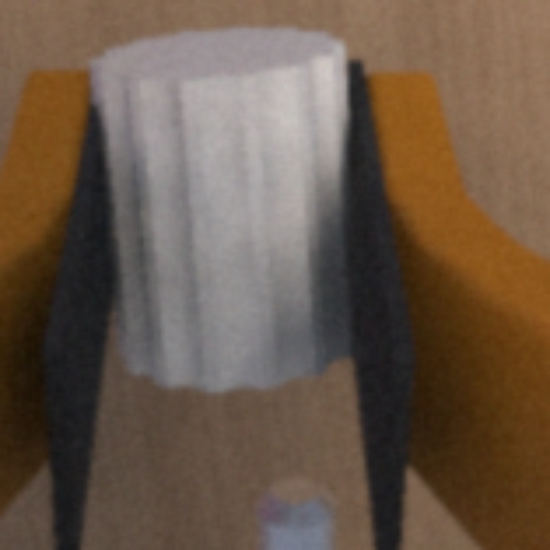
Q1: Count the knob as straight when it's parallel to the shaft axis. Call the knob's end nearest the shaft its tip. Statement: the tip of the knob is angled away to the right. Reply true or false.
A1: true
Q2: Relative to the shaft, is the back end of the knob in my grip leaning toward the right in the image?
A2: No
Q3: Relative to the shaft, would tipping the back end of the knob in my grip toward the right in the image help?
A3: Yes
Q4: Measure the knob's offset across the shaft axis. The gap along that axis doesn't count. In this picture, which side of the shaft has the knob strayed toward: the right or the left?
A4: It has strayed toward the left.
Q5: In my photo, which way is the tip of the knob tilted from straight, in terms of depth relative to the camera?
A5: Toward the camera
